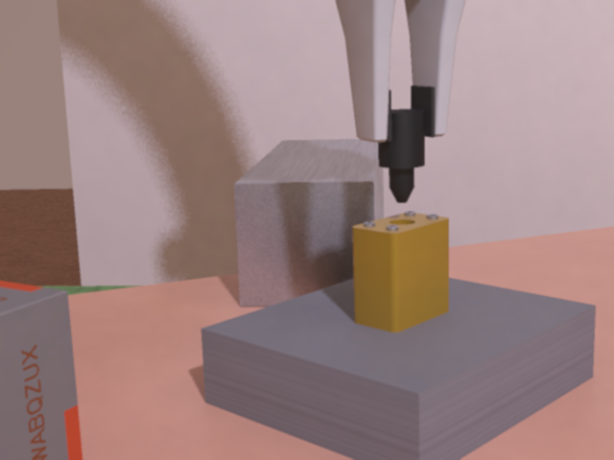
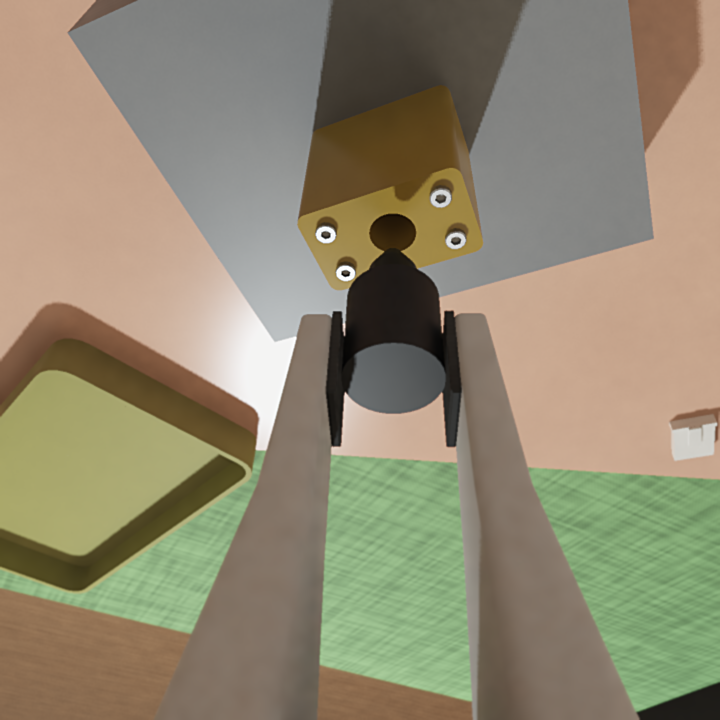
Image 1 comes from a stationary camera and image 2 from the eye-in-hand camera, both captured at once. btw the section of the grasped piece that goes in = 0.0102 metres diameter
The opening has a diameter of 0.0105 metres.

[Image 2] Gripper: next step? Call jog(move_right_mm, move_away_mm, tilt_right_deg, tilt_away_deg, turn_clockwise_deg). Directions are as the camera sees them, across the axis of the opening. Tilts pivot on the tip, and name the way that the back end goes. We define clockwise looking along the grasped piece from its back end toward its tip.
jog(0.0, 0.0, 0, 0, 0)
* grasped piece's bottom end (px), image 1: [401, 202]
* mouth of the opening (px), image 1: [402, 222]
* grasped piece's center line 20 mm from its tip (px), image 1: [401, 152]
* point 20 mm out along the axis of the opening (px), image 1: [401, 172]
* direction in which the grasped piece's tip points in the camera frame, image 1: [0.03, 0.98, 0.22]
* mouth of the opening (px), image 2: [392, 233]
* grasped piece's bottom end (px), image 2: [392, 255]
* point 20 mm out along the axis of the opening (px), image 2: [392, 291]
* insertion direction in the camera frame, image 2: [0.03, -0.71, 0.70]
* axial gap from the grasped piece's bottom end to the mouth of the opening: 8.1 mm
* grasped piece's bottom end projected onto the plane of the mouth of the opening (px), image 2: [392, 233]
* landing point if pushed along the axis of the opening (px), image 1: [402, 222]
